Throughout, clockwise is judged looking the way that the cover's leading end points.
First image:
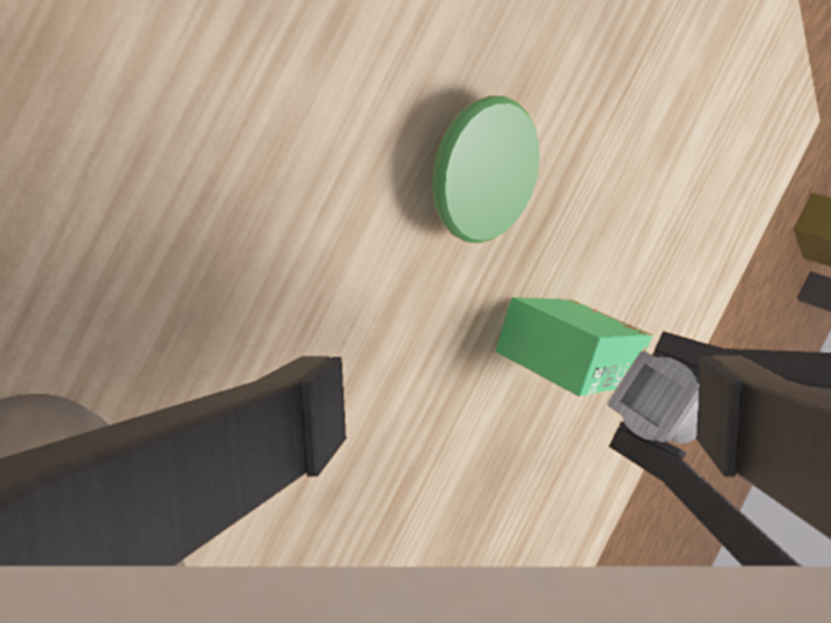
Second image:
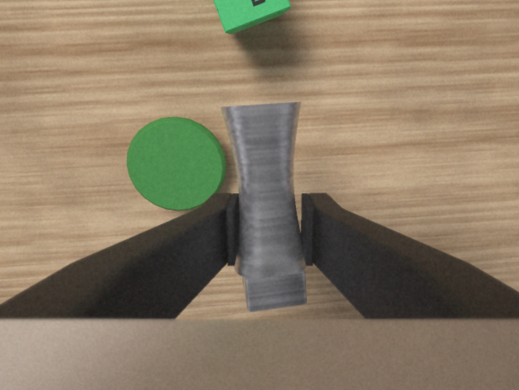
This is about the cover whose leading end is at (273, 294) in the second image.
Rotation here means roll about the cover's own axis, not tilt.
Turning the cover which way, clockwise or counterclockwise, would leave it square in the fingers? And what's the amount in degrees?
Clockwise, 9 deg
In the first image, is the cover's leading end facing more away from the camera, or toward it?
Toward
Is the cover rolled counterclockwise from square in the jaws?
Yes
